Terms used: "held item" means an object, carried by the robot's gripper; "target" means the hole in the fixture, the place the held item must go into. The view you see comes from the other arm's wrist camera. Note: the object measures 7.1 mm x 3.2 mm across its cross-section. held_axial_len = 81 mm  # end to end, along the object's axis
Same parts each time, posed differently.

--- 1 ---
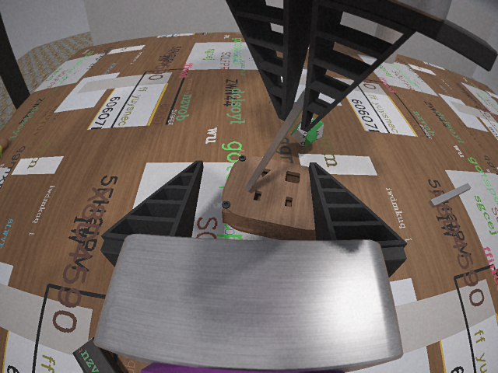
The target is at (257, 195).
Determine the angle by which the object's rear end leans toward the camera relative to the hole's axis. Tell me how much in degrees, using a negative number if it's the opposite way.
9

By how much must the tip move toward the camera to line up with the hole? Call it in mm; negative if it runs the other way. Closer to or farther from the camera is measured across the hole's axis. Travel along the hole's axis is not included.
-1.0

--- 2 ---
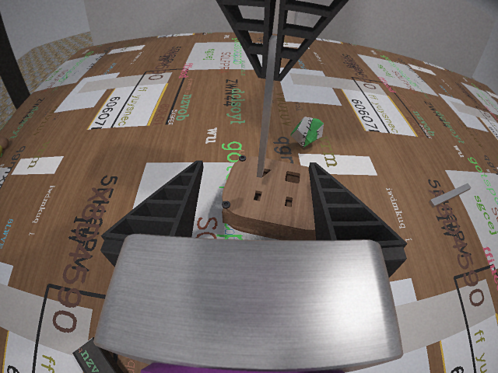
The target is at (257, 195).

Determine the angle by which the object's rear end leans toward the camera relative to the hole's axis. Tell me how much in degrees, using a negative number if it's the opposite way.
0

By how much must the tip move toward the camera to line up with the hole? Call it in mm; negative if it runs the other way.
0.0

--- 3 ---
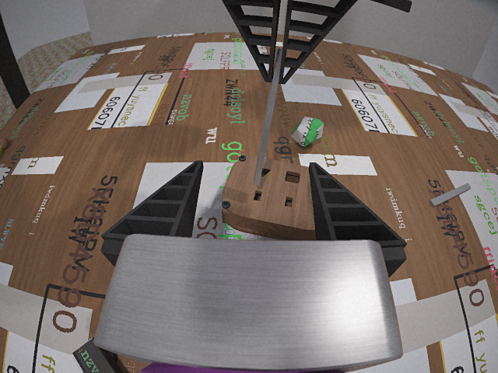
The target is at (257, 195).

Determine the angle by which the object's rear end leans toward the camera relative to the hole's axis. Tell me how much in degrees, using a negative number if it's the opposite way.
-23

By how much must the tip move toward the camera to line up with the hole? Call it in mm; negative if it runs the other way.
0.2

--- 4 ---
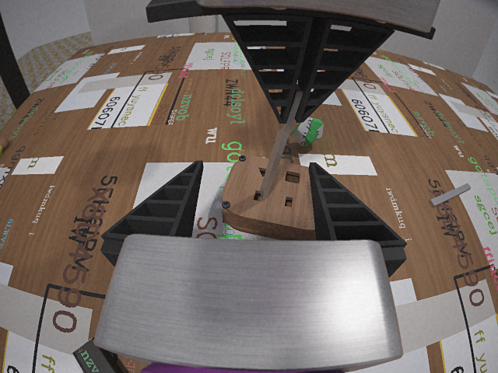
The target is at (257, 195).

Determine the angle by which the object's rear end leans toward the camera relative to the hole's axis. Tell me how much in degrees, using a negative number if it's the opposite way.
0

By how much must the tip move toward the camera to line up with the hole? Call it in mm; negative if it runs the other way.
0.9

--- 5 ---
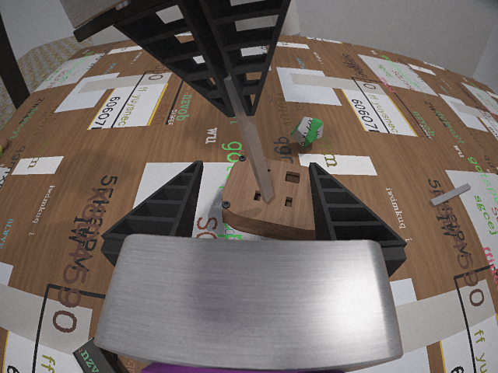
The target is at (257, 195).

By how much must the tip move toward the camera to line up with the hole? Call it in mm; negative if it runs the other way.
-9.1

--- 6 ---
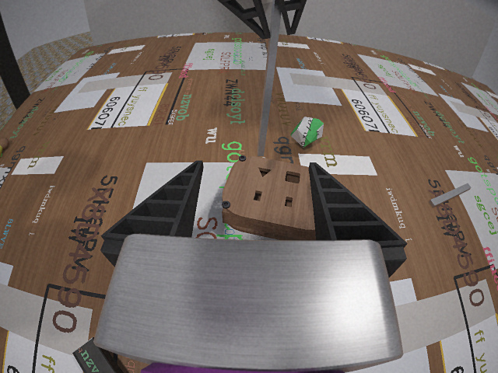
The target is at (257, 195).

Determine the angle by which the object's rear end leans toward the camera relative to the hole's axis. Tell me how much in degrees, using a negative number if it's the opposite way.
-9

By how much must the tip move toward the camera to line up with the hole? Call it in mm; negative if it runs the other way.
-0.4

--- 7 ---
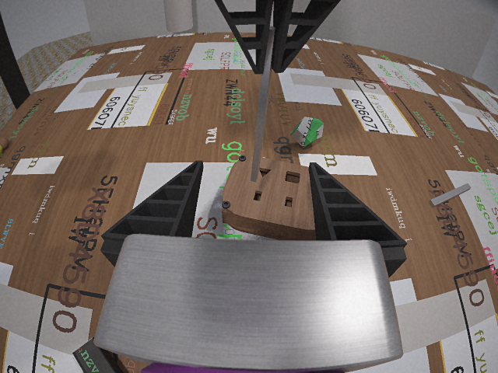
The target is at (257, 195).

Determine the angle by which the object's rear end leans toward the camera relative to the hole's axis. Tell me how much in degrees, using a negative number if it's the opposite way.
-3

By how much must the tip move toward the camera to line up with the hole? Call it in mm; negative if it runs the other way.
-8.4

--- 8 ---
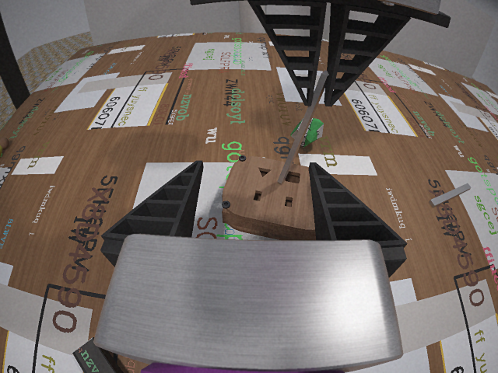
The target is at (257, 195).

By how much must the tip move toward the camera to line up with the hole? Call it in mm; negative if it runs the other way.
13.4
